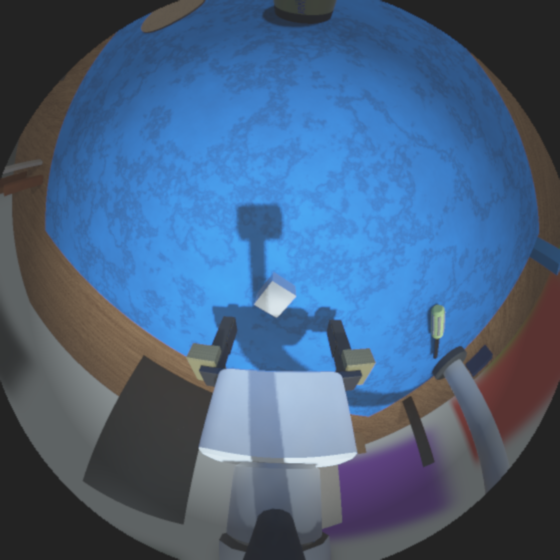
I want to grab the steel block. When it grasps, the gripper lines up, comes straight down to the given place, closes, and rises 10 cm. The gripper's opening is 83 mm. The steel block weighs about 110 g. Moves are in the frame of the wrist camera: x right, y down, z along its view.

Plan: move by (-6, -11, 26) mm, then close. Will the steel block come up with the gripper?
No

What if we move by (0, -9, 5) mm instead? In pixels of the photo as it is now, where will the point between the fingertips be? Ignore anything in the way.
(282, 314)

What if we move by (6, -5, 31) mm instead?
(287, 314)
